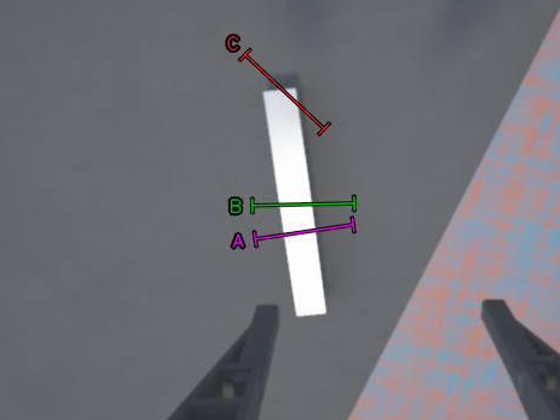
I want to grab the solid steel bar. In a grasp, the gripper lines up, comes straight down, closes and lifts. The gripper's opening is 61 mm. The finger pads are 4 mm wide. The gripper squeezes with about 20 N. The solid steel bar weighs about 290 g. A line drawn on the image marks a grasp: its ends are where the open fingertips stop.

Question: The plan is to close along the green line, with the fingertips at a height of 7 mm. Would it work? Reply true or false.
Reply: true
